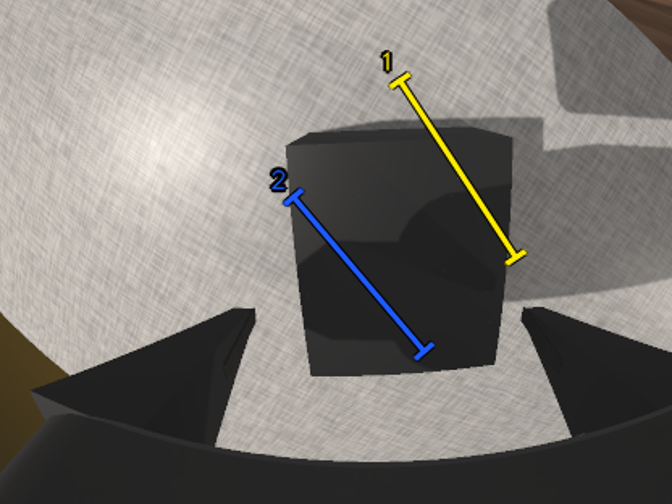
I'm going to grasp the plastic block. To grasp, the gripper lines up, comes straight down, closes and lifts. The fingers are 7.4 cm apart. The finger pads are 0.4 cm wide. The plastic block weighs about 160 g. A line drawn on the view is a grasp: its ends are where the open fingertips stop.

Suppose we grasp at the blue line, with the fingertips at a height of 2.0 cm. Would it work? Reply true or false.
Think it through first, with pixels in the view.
Open fingertips: (293, 197) and (424, 351)
Way in: a finger hits the plastic block at (290, 205).
Answer: false
